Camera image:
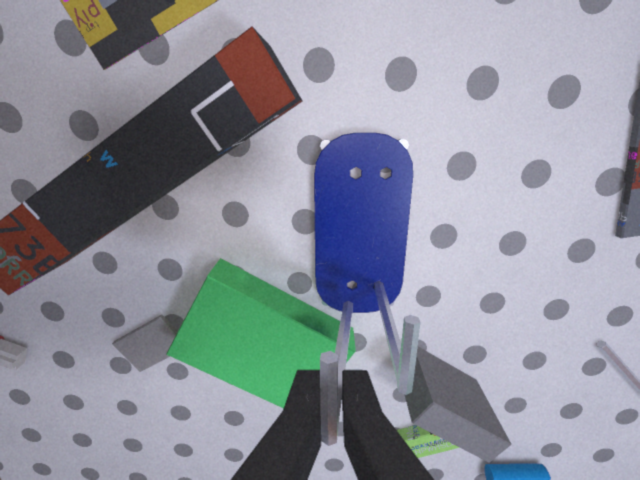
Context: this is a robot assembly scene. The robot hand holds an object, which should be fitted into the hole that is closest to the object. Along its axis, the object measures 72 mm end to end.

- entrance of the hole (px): (352, 285)
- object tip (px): (348, 305)
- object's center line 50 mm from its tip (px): (337, 381)
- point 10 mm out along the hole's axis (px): (353, 296)
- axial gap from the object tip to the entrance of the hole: 12.7 mm
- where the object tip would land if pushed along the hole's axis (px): (347, 291)
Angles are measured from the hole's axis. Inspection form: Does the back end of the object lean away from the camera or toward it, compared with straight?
The back end leans 4° toward the camera.
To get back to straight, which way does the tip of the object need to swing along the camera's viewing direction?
Toward the camera
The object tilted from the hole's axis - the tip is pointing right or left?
right
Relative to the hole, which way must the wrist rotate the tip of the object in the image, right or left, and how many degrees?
Left, 7 degrees
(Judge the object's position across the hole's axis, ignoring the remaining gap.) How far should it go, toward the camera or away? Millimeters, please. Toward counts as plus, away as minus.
+2.9 mm
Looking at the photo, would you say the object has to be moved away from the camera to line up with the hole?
No
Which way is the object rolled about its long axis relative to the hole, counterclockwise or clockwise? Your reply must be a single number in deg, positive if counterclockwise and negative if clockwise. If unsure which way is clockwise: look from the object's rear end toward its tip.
1
